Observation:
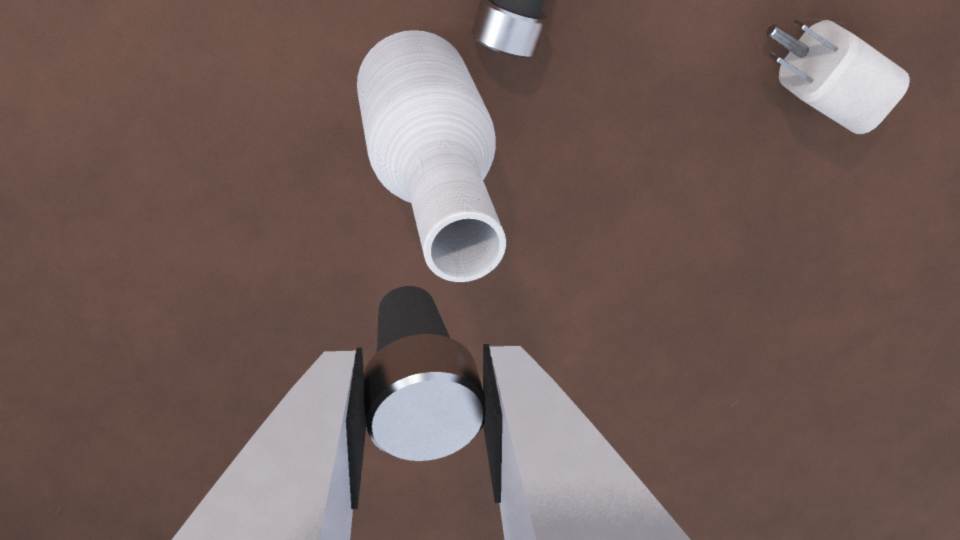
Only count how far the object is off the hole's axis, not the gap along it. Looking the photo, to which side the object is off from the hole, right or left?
Left

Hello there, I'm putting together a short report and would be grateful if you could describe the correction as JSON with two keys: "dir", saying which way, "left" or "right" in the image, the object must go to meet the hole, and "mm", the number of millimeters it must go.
{"dir": "right", "mm": 16.7}
